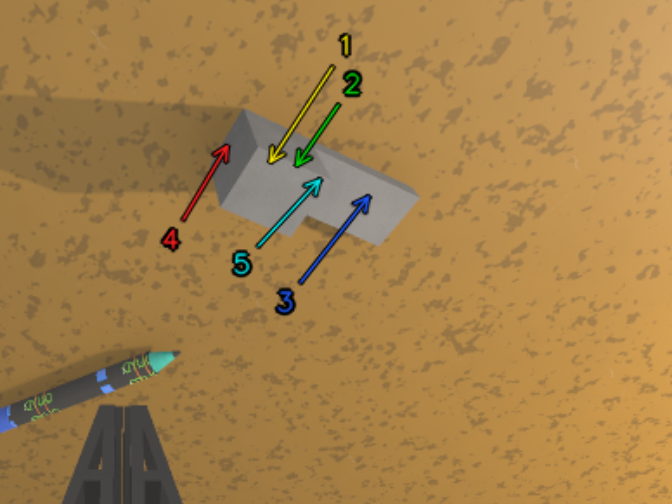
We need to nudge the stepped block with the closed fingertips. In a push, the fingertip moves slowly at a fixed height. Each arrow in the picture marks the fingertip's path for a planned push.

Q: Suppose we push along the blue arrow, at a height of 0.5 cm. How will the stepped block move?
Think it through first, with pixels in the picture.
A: The push goes from [300, 282] to [368, 197].
In the picture, it goes mostly up.
The center of mass is at [291, 179]. Projected to the push's height, it's at [286, 167].
The push's line passes right of the center of mass.
Pushing up, right of the center of mass, turns it counterclockwise.
Answer: It slides, and turns counterclockwise by about 20° (seen from above).
